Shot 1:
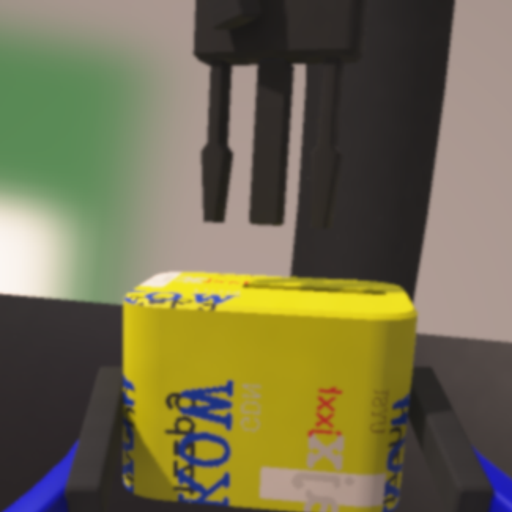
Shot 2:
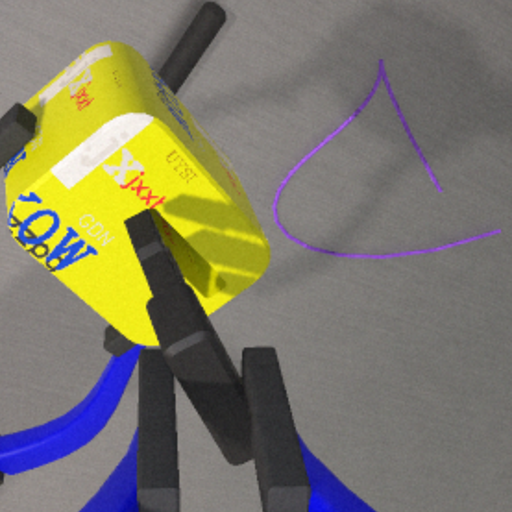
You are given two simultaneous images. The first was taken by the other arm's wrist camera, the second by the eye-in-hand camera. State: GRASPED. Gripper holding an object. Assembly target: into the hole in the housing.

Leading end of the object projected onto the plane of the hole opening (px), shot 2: [151, 228]
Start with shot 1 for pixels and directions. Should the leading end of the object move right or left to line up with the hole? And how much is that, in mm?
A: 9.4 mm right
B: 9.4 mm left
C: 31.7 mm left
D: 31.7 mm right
A
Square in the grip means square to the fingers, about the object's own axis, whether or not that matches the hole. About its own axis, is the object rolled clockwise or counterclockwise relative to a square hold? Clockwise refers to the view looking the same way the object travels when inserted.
Counterclockwise
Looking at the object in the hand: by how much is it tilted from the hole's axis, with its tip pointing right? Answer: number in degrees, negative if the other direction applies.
-1
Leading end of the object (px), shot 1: [266, 225]
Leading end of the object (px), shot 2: [161, 260]
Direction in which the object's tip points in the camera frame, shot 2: [-0.23, -0.62, 0.75]
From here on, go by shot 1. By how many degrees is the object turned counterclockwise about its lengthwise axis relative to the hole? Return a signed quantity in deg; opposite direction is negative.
-14
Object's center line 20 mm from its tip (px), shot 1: [273, 112]
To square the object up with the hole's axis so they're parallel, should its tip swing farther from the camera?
Yes
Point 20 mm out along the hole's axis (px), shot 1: [320, 180]
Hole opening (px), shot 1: [313, 289]
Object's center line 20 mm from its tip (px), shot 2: [186, 320]
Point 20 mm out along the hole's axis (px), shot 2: [200, 313]
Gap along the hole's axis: 11.6 mm
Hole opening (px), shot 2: [181, 255]
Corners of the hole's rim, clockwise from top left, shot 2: [130, 223], [152, 205], [228, 284], [207, 299]
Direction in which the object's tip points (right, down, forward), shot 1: [-0.05, 0.98, 0.20]
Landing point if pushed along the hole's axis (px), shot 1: [263, 287]
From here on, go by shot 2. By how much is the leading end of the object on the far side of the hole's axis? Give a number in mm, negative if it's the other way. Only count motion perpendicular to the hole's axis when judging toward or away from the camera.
-8.4
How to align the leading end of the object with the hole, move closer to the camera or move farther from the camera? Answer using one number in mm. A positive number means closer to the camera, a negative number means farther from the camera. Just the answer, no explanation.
-8.4
